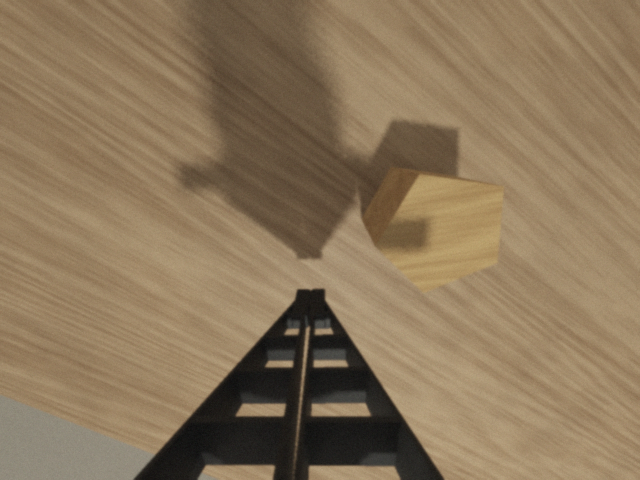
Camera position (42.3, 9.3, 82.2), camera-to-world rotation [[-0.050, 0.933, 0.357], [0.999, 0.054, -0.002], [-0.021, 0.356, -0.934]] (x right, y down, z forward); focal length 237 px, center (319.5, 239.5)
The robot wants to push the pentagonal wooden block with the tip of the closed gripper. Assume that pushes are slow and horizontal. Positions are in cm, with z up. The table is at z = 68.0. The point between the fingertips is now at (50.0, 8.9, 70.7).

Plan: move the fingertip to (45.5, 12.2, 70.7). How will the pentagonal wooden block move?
It slides, and turns clockwise by about 20° (seen from above).
